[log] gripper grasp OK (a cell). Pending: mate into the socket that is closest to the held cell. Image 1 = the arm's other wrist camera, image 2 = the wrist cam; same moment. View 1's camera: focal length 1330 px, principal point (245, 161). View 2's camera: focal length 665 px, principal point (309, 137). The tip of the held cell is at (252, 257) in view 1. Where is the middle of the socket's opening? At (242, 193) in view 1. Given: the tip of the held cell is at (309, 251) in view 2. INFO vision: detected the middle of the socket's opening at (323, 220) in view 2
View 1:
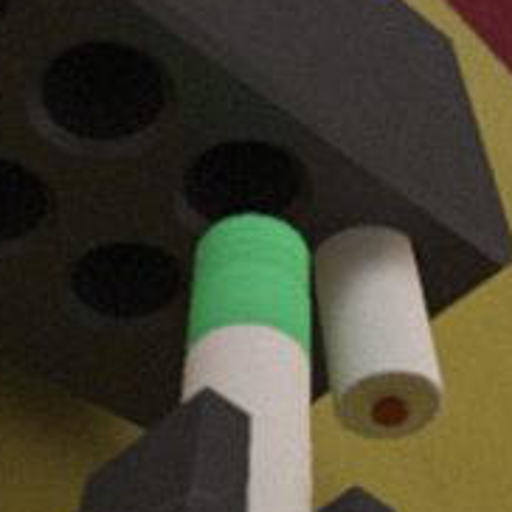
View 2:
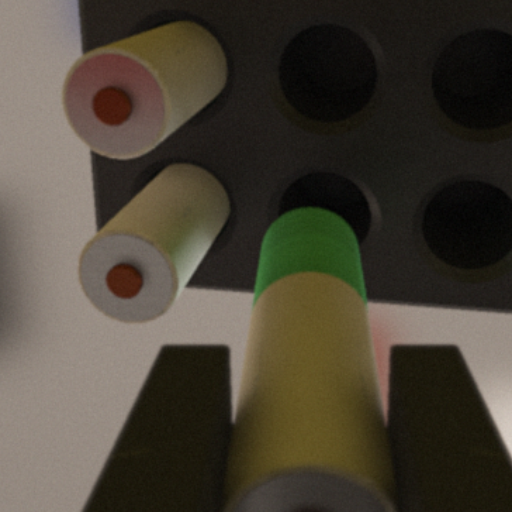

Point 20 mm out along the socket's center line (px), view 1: (252, 303)
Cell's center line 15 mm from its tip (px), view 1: (248, 339)
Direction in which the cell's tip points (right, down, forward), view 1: [0.03, -0.58, 0.81]
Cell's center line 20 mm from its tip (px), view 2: (309, 325)
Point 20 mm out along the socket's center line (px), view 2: (306, 277)
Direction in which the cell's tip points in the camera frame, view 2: [0.00, -0.28, 0.96]
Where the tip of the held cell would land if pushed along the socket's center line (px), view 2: (319, 220)
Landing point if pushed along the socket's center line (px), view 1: (246, 195)
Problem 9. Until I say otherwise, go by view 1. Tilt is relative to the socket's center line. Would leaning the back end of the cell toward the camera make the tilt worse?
Yes
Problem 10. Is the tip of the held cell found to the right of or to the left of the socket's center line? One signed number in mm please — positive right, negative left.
0.5
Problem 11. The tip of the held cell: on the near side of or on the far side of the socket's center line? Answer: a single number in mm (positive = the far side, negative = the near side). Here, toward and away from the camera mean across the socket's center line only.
0.5
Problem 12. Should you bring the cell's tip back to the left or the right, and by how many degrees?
The left, 5°
